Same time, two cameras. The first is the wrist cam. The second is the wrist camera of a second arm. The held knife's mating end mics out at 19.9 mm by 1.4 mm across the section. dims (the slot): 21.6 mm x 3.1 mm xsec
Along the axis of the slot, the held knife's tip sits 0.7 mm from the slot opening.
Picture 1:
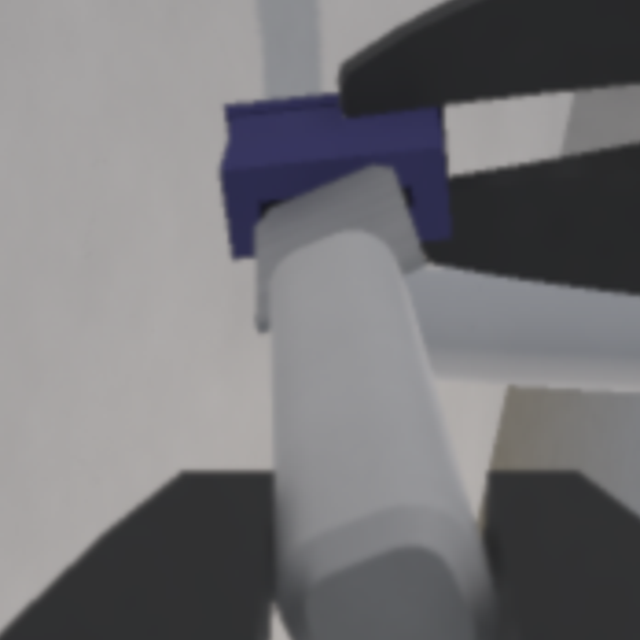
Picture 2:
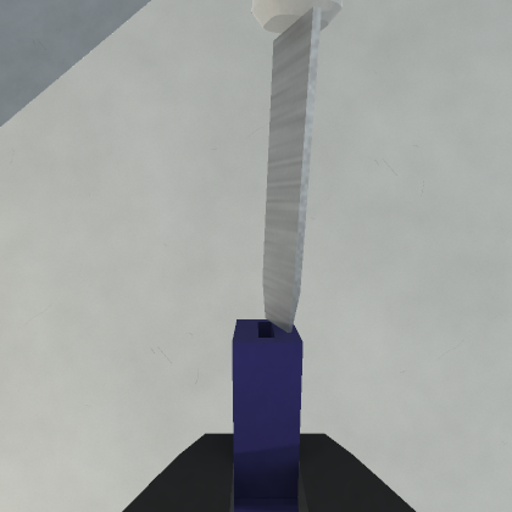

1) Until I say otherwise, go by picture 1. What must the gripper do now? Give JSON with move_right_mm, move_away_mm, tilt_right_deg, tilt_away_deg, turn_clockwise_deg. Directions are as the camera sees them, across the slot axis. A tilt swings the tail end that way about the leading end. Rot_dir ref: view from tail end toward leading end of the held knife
{"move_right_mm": 1.8, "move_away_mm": 2.3, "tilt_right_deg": -3, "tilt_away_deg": 3, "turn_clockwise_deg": 16}

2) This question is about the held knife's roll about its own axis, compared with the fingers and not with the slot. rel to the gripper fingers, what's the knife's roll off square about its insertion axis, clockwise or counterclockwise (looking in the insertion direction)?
counterclockwise

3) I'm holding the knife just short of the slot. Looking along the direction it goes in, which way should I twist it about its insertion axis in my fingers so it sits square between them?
Clockwise

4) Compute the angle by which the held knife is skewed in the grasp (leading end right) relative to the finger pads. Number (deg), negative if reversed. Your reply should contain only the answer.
-3
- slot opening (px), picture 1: (336, 204)
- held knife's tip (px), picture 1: (323, 189)
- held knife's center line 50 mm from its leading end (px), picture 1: (339, 292)
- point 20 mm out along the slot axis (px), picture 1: (334, 248)
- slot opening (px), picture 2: (265, 329)
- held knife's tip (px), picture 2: (277, 325)
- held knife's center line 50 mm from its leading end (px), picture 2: (294, 32)
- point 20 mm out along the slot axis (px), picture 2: (266, 225)
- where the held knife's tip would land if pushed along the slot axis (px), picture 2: (277, 328)
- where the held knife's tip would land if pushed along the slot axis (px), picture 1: (323, 187)

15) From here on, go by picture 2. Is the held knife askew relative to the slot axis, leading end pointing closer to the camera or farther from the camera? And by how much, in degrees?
farther, 3 degrees

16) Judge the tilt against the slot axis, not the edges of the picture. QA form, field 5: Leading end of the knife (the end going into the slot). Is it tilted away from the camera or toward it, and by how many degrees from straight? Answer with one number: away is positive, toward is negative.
3°
